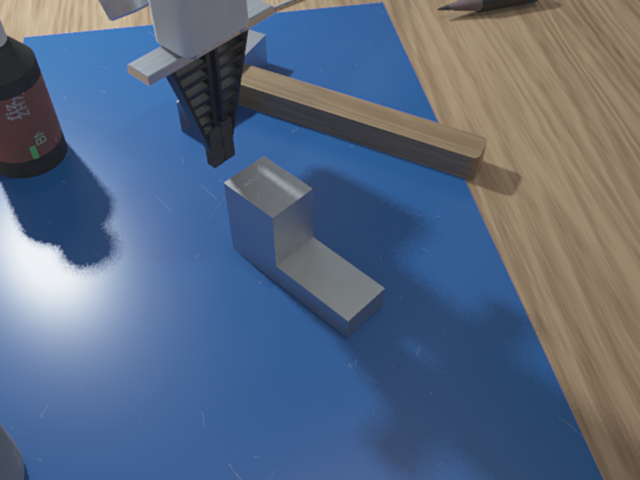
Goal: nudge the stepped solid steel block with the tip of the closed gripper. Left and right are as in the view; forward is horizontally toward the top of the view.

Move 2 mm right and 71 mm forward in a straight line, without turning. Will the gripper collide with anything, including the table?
No.
